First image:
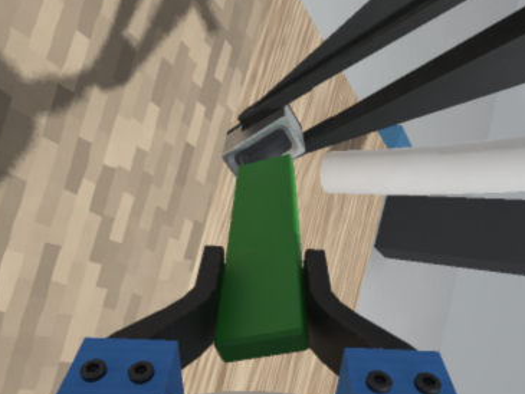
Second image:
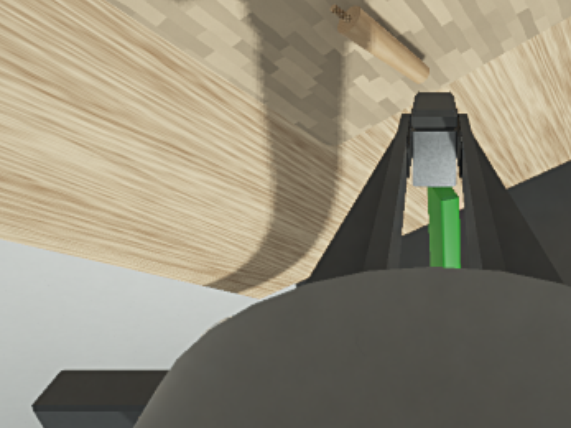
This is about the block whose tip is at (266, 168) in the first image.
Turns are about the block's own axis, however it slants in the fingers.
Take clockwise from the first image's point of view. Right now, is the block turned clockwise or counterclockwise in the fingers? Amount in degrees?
17° counterclockwise
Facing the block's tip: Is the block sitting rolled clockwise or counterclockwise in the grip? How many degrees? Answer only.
17° clockwise
